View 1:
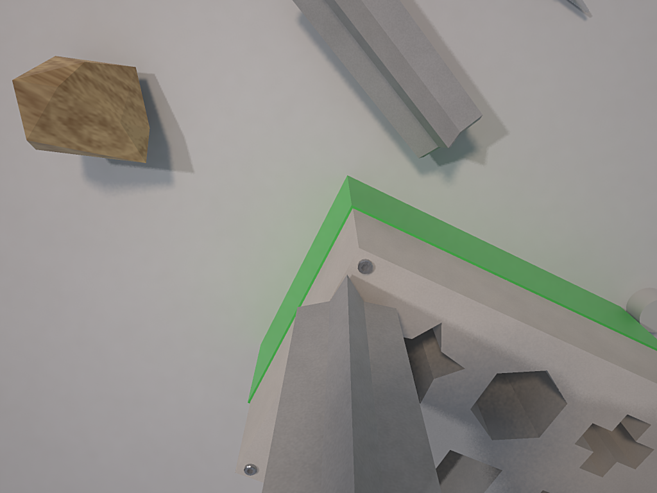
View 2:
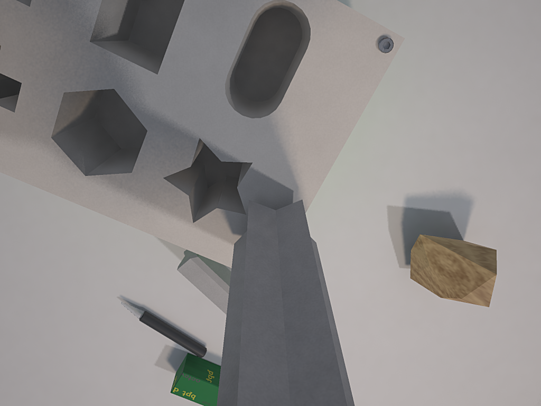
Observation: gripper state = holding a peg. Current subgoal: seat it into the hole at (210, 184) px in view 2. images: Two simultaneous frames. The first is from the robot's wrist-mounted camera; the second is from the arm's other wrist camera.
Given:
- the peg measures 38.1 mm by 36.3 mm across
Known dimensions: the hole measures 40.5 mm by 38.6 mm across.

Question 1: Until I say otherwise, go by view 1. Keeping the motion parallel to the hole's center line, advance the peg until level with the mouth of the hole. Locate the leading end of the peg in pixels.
[346, 317]
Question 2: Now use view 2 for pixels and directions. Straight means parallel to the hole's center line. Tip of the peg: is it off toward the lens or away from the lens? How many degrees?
Toward the lens, 3°
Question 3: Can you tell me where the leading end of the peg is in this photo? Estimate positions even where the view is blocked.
[275, 230]
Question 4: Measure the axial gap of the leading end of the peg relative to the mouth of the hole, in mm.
3 mm
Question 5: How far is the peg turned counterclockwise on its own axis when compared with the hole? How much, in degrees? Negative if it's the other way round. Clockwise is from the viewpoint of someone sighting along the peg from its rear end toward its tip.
+26
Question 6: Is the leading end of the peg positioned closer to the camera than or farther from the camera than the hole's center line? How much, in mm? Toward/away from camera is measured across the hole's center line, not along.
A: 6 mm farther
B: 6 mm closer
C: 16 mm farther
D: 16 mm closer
C
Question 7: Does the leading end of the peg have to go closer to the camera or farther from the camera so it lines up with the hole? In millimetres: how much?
closer, 16 mm
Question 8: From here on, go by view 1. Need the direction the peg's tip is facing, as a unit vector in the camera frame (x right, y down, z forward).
[0.02, -0.32, 0.95]
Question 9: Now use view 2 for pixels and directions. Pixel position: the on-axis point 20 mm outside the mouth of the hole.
[204, 201]
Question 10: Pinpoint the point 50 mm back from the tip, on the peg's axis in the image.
[280, 302]
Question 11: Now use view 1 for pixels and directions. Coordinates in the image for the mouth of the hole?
[415, 362]
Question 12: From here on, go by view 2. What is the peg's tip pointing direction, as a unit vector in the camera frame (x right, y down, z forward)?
[-0.02, -0.44, 0.90]
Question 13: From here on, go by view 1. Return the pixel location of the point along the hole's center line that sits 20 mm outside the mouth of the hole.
[423, 394]
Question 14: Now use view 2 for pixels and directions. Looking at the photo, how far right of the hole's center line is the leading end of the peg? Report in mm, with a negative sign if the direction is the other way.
+32
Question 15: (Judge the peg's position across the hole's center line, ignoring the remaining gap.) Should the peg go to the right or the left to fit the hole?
It should go to the left.
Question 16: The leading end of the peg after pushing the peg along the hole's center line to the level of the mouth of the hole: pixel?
[275, 227]
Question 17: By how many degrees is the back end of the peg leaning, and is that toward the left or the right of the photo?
2°, toward the right.
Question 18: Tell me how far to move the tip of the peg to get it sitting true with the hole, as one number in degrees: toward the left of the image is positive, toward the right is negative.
-2°
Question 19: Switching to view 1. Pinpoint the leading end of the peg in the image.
[346, 320]
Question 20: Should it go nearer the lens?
No
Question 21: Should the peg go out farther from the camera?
Yes
